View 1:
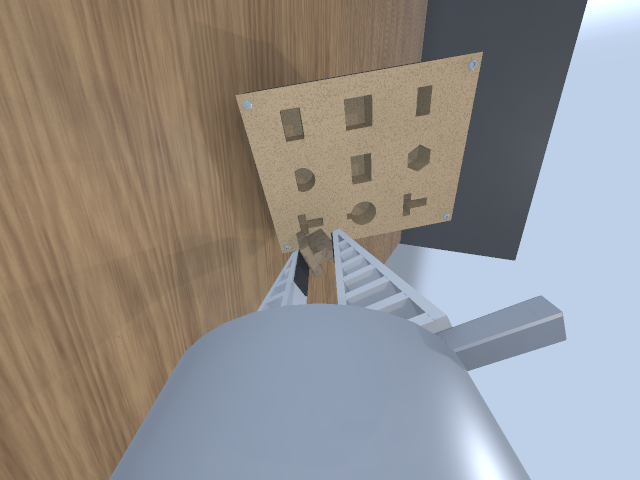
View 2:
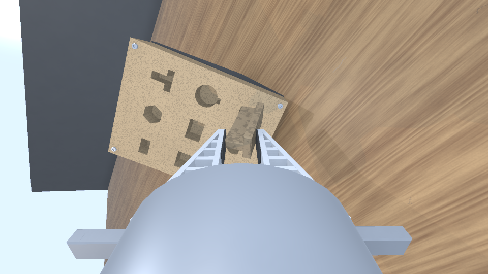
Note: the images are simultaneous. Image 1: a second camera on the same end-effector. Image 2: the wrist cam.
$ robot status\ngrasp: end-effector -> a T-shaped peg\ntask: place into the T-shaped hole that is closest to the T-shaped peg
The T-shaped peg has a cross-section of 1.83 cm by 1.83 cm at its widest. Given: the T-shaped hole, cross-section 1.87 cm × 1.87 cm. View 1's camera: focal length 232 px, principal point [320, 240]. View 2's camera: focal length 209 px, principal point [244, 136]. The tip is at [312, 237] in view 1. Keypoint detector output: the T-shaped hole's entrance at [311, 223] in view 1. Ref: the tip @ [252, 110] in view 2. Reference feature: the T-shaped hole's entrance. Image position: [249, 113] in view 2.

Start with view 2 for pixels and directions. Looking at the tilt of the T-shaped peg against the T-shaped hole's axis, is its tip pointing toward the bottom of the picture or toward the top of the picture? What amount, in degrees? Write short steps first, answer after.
Tip at [252, 110]
50 mm back along its center line: [238, 145]
If it were straight, that would be at [252, 126]
The difference has a component of 20.5 px toward the bottom of the picture
At about 1.45 px/mm, that's 20.5 / 1.45 = 14.1 mm
Its tail end leans asin(14.1 / 50) = 16° that way, so its tip points toward the top of the picture
=> 16° up

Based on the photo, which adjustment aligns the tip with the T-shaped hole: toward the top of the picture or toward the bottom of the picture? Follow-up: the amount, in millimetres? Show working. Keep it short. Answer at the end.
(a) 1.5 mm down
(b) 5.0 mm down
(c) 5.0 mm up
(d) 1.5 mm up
Tip at [252, 110], T-shaped hole at [249, 113]
Gap along the axis ≈ 11.2 mm
Pushed straight in, it lands at [253, 108]
Its miss has a component of 5.3 px toward the top of the picture
Scale that way ≈ 1.07 px/mm
Offset = 5.3 / 1.07 = 5.0 mm
=> b

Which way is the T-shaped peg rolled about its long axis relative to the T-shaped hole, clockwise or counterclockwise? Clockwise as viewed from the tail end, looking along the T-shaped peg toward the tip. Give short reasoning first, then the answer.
Across its tip, its midline runs from [243, 109] to [262, 112]
Matched to the T-shaped hole, that would run from [244, 106] to [261, 114]
So it's rolled about 17° counterclockwise
=> Counterclockwise

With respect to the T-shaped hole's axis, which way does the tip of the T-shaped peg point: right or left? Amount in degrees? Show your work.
Tip at [252, 110]
50 mm back along its center line: [238, 145]
If it were straight, that would be at [252, 126]
The difference has a component of 14.3 px left
At about 1.53 px/mm, that's 14.3 / 1.53 = 9.3 mm
Its tail end leans asin(9.3 / 50) = 11° that way, so its tip points right
=> 11° right

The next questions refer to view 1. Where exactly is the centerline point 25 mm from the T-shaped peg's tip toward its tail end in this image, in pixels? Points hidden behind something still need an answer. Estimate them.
[316, 245]

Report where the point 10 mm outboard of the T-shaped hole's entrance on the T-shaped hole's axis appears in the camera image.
[312, 229]

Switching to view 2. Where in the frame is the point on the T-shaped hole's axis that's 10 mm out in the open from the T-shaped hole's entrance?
[248, 115]

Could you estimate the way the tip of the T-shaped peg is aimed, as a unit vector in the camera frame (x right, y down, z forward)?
[0.23, -0.57, 0.79]

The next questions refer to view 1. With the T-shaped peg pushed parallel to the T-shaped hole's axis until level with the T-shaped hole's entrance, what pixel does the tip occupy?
[310, 230]

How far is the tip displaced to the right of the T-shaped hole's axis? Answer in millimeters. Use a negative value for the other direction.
-1.5

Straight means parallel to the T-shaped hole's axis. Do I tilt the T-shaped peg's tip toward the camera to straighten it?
Yes.

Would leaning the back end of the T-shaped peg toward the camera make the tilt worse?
Yes
